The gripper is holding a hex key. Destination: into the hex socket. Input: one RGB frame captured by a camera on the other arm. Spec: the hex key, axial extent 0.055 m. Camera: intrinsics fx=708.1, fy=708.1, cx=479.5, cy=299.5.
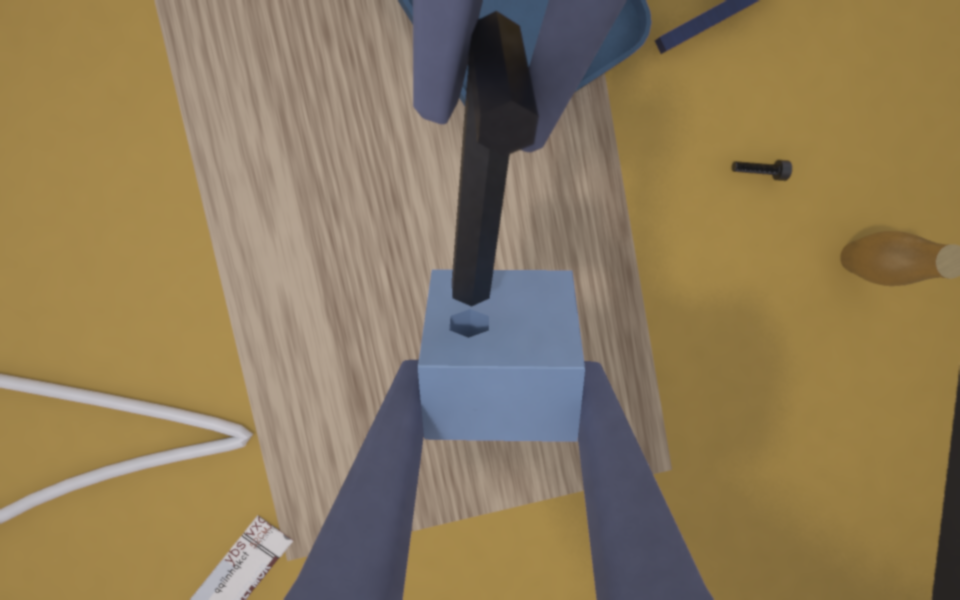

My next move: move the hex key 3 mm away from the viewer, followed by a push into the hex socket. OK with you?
Not yet. That move goes the wrong way. Tilt the hex key's tail end 5° to the left and 11° away from the viewer, pivoting on its leading end. Roll it 6° clockwise, as seen from its tail end. Shift the hex key 3 mm toward the viewer. Then slide it straight in.

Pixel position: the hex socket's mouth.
(469, 323)

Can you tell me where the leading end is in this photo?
(470, 292)

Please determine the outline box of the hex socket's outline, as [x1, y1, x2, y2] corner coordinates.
[449, 309, 489, 337]

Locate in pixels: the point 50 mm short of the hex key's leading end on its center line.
(495, 59)

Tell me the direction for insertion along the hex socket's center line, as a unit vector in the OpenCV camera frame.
[0.01, 0.79, 0.61]

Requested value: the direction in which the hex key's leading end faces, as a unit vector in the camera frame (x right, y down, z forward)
[-0.08, 0.65, 0.75]

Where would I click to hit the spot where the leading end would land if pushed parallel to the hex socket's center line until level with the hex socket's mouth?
(470, 314)

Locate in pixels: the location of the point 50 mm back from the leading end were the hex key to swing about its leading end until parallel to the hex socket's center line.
(463, 30)
